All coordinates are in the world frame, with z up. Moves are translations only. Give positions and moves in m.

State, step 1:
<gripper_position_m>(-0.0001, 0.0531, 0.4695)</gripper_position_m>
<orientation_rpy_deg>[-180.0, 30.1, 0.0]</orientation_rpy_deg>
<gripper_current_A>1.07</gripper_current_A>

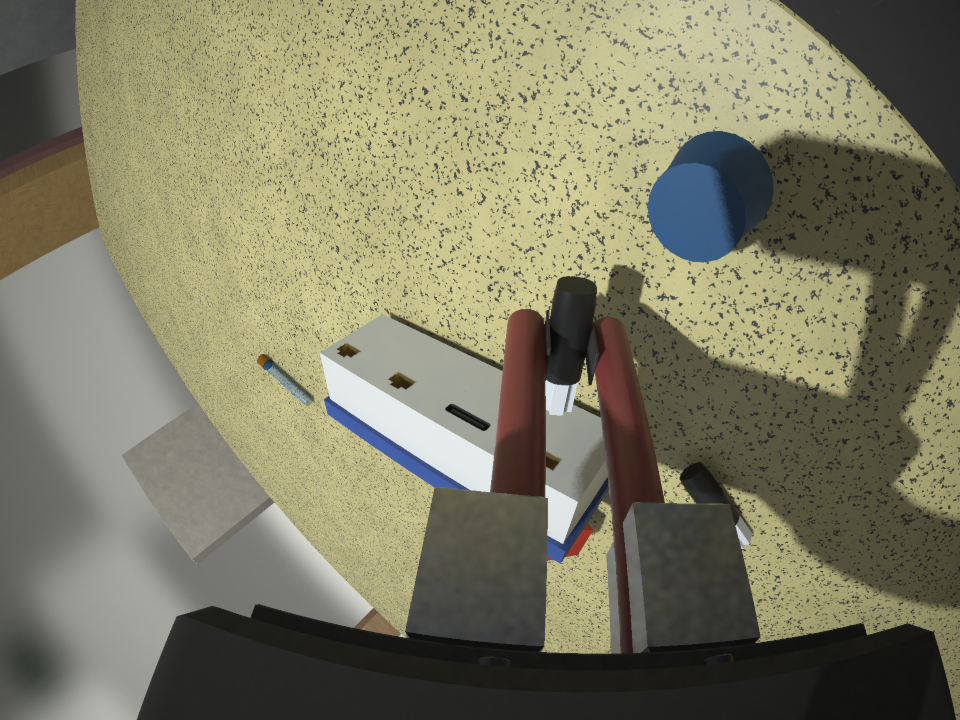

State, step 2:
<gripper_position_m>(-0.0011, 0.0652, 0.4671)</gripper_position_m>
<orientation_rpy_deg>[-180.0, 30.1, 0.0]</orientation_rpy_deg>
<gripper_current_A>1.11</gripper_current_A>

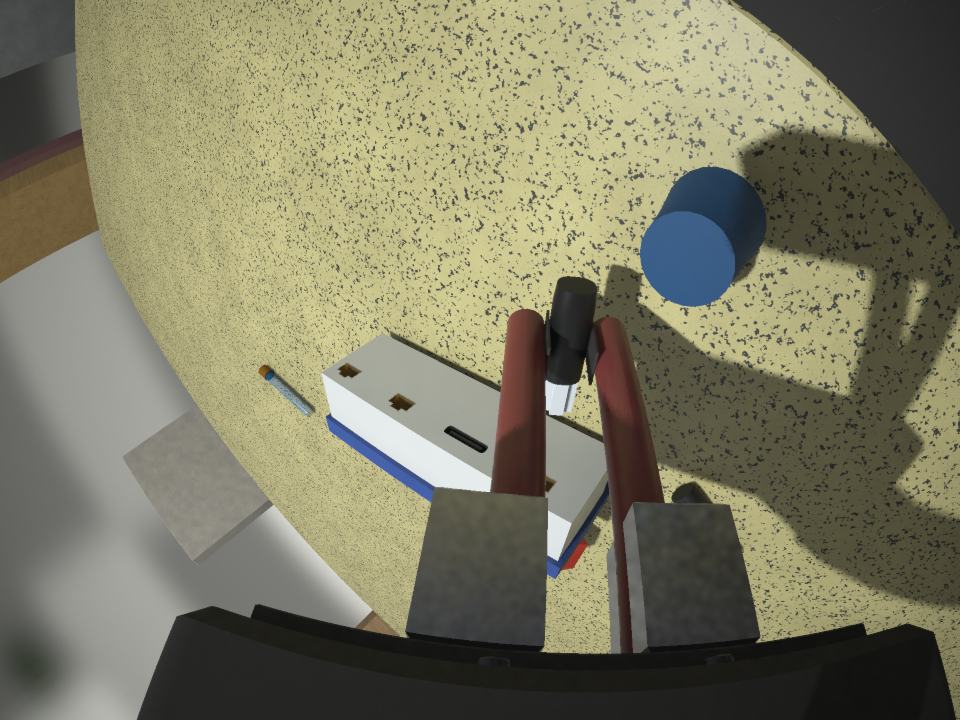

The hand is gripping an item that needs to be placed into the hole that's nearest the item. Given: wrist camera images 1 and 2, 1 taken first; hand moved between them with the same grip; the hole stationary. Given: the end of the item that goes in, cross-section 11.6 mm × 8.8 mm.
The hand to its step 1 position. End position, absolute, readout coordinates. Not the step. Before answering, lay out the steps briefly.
Now at (-0.0011, 0.0652, 0.4671)
Move by (0.0010, -0.0121, 0.0024)
x: -0.0011 + 0.0010 = -0.0001
y: 0.0652 - 0.0121 = 0.0531
z: 0.4671 + 0.0024 = 0.4695
Answer: (-0.0001, 0.0531, 0.4695)
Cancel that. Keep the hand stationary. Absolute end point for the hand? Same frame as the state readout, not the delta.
(-0.0011, 0.0652, 0.4671)
